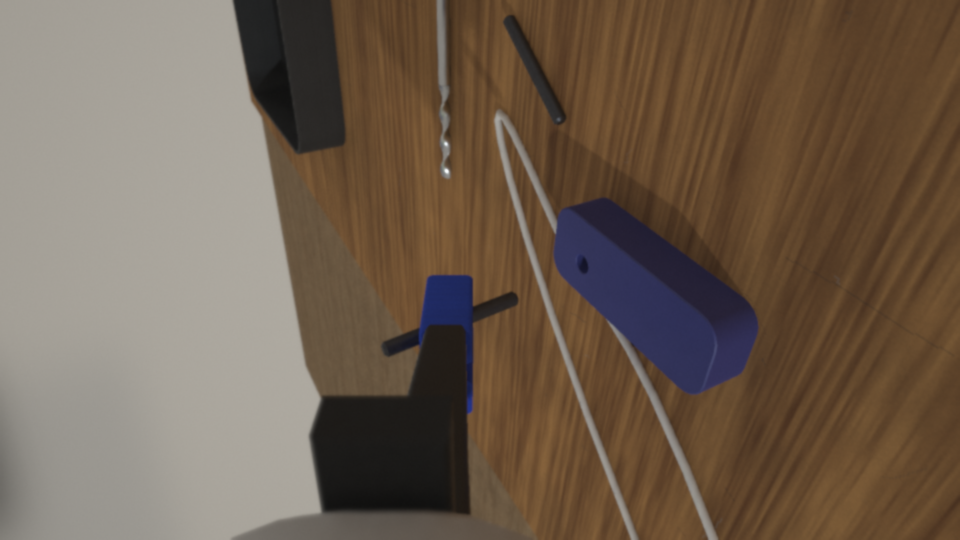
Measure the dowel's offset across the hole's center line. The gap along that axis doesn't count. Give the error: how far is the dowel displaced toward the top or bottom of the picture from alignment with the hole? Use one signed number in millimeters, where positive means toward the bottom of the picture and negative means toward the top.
+3.2 mm
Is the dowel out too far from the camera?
Yes
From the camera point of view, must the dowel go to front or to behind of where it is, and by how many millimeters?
To front, 4.7 mm
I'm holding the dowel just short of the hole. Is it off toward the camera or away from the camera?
It's off away from the camera.
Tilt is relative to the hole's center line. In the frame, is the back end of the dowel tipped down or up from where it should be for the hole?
down
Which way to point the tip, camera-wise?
Away from the camera.
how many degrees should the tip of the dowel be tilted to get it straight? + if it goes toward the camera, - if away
-2.5°
